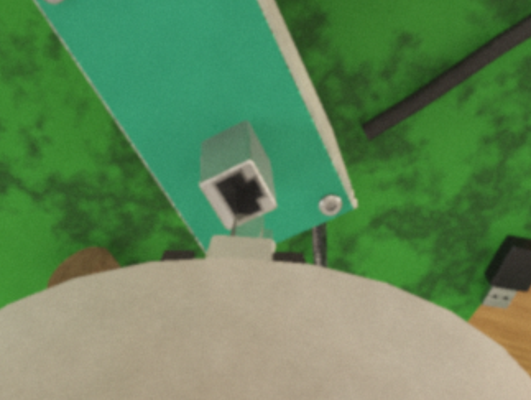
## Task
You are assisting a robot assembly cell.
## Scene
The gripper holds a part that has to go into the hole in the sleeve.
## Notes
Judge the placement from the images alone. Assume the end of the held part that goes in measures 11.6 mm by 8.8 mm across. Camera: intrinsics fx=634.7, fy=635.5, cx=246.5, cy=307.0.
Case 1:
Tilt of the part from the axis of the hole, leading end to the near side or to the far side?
Far side

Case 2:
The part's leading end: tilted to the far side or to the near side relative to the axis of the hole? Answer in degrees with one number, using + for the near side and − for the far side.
-7

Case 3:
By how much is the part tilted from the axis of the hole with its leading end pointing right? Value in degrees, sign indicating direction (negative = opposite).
8

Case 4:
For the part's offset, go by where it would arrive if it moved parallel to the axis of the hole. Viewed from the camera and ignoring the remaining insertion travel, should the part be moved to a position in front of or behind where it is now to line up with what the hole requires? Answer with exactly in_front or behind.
in_front

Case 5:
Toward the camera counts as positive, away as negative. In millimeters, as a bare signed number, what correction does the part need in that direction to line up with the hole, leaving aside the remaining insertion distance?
4.6

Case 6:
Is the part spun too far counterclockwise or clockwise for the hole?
Clockwise

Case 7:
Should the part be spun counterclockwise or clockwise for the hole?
Counterclockwise

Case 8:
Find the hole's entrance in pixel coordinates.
(238, 197)

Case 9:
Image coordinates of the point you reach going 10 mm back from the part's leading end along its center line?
(244, 256)

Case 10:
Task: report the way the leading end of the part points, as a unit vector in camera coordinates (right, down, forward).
[0.10, -0.54, 0.84]

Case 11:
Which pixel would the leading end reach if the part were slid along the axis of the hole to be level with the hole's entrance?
(247, 212)

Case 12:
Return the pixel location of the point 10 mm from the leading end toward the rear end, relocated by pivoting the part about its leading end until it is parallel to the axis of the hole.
(251, 261)
